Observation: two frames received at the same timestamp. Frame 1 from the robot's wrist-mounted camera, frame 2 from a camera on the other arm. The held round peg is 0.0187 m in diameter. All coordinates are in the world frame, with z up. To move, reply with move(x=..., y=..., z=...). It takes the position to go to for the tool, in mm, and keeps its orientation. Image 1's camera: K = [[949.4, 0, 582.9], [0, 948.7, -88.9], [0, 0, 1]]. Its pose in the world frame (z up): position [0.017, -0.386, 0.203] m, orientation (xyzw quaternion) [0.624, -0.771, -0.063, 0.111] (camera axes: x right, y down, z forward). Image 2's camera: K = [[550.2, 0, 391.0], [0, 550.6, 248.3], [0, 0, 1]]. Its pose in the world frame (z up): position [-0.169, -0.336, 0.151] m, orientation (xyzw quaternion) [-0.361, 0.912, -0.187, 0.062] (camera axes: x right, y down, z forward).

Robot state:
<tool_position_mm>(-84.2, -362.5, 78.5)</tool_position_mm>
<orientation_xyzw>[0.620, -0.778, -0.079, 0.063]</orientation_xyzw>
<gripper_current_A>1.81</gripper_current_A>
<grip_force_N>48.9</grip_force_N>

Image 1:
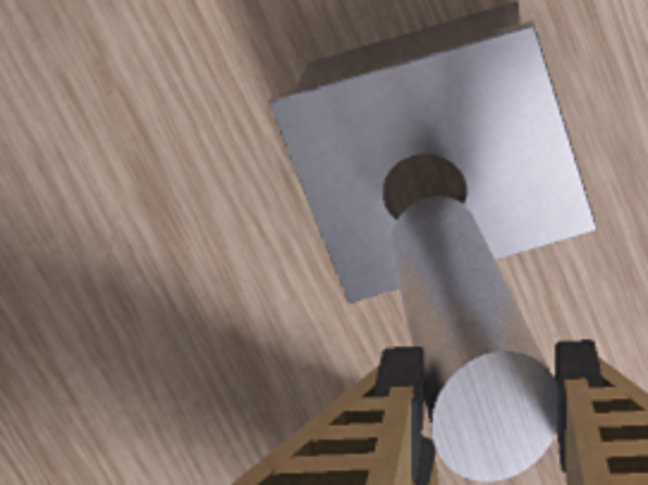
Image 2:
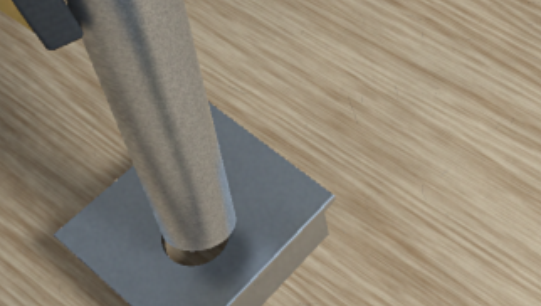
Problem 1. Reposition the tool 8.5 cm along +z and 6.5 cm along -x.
move(x=-149.2, y=-362.5, z=163.5)

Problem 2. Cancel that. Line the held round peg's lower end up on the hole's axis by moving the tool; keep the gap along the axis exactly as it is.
move(x=-79.4, y=-360.7, z=78.5)
